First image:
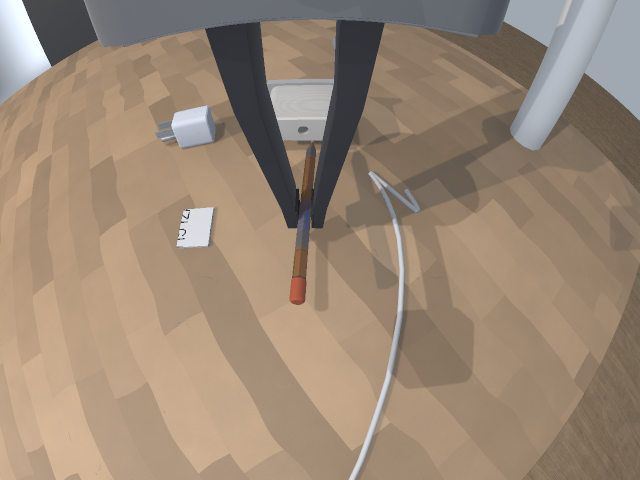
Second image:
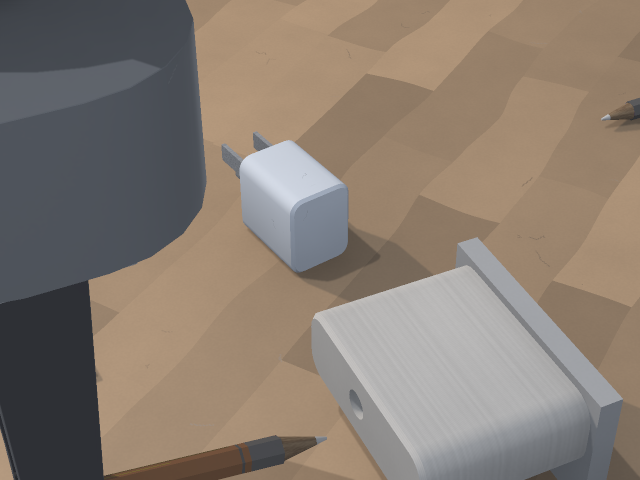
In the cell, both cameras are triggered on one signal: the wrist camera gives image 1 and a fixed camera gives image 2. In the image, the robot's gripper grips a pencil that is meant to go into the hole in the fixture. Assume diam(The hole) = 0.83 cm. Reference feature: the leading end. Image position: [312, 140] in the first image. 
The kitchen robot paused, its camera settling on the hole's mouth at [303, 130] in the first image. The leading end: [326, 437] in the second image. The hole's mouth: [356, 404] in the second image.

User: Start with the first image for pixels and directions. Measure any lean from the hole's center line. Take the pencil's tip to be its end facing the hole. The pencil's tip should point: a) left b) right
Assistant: a
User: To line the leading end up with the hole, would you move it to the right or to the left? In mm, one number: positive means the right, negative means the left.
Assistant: -7.1
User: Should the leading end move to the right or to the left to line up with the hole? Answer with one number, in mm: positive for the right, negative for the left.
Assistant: -7.1
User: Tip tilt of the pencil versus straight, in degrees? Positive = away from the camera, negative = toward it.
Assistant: +6°
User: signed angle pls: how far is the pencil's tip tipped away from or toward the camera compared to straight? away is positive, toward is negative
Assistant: +6°
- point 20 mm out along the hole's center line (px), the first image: [302, 148]
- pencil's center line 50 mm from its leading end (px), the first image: [307, 188]
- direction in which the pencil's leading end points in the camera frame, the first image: [0.03, -0.81, 0.59]
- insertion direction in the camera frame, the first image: [-0.01, -0.86, 0.51]
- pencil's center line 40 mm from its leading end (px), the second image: [175, 474]
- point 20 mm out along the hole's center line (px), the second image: [286, 428]
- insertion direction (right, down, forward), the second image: [0.91, -0.27, 0.32]
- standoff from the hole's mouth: 11.9 mm
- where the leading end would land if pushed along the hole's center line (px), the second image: [368, 423]
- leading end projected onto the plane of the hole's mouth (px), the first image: [312, 130]
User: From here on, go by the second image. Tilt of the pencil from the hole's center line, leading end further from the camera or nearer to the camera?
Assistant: further
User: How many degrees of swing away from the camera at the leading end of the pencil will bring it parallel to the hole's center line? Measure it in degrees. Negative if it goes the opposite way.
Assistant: -3
